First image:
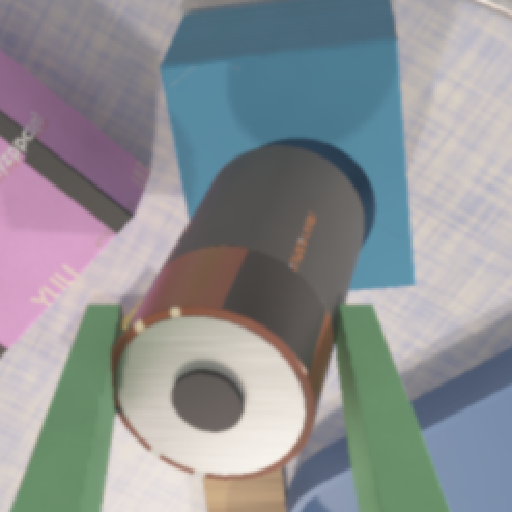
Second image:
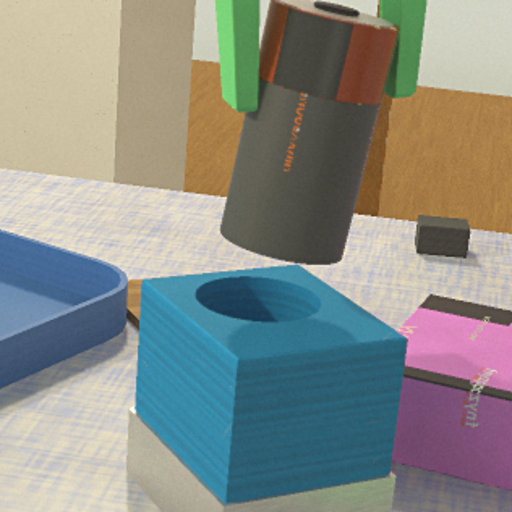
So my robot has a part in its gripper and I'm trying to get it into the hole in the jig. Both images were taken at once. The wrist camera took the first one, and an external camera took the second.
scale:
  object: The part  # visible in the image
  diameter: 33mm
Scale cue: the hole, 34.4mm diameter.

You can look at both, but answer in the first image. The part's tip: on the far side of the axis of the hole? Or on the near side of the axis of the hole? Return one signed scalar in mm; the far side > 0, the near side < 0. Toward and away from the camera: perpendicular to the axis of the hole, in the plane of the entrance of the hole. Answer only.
-6.2

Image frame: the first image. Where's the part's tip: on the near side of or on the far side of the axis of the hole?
Near side

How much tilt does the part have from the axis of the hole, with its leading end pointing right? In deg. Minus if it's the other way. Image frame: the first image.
8

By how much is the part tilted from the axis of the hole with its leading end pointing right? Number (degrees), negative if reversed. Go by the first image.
8
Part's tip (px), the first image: (283, 219)
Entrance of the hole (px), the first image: (297, 209)
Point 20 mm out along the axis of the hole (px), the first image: (295, 252)
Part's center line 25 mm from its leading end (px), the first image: (258, 280)
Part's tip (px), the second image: (281, 244)
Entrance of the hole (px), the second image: (258, 298)
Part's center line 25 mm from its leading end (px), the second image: (302, 152)
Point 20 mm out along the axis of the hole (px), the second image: (264, 227)
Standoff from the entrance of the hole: 17.5 mm
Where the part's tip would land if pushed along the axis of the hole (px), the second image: (275, 306)
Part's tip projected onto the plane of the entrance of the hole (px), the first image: (287, 183)

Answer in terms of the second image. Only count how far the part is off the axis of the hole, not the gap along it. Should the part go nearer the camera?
No
